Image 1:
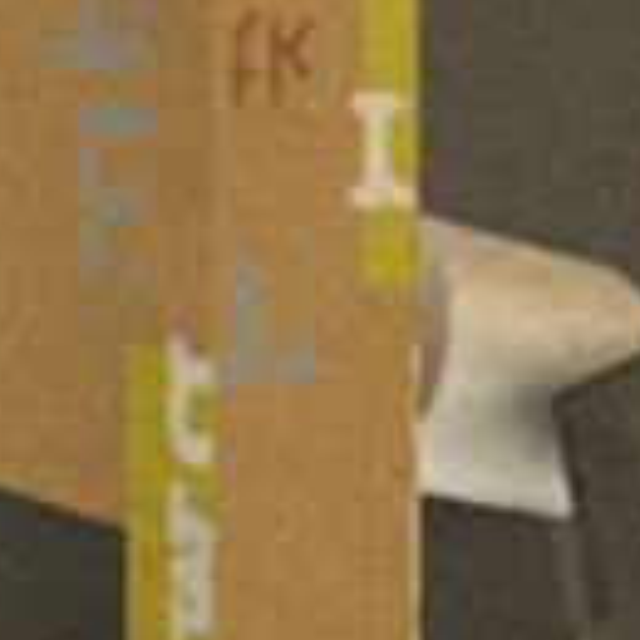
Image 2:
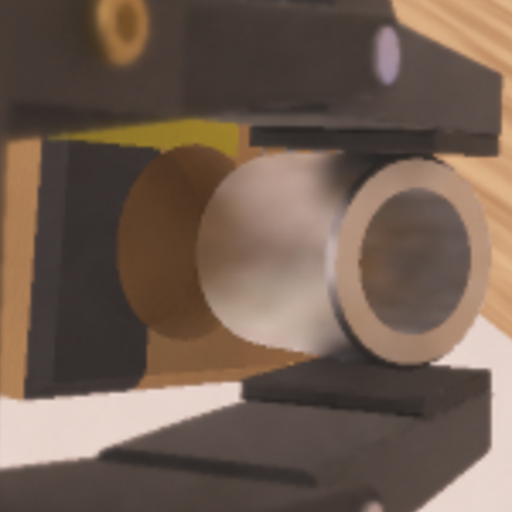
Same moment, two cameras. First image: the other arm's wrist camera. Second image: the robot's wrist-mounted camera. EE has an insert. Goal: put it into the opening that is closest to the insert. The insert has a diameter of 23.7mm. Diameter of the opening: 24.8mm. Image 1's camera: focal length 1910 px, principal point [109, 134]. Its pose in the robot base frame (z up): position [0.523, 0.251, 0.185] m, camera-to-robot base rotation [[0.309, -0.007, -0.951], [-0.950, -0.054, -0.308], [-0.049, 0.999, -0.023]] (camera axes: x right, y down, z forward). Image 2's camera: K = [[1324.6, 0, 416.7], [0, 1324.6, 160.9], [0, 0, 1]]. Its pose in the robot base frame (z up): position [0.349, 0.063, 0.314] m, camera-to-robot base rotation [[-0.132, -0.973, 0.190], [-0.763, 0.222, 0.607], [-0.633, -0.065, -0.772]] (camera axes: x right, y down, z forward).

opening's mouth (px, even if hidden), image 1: [259, 400]
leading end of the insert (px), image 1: [356, 339]
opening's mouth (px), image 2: [192, 242]
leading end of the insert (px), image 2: [279, 249]
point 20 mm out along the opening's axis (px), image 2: [313, 251]
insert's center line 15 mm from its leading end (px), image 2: [353, 255]
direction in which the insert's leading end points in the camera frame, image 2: [-0.65, 0.00, 0.76]
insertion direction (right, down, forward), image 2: [-0.81, -0.02, 0.59]
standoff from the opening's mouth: 11 mm
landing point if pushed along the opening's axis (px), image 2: [218, 244]
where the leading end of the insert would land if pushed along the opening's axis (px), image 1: [258, 346]

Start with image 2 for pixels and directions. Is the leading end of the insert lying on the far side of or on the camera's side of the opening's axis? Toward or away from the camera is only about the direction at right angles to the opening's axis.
far side

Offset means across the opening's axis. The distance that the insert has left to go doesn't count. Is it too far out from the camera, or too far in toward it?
Too far out from the camera, 5 mm.

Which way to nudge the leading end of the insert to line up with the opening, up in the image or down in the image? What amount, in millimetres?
0 mm

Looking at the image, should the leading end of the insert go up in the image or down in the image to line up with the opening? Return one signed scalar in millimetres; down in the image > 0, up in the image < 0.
0

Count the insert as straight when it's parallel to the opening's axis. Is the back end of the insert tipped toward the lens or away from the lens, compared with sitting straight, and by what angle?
Toward the lens, 13°

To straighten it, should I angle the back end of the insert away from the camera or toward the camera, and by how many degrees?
Away from the camera, 13 degrees

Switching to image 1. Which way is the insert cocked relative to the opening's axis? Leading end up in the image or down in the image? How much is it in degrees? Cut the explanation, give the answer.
13 degrees up

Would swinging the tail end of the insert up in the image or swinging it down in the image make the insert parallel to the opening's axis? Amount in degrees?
13 degrees up
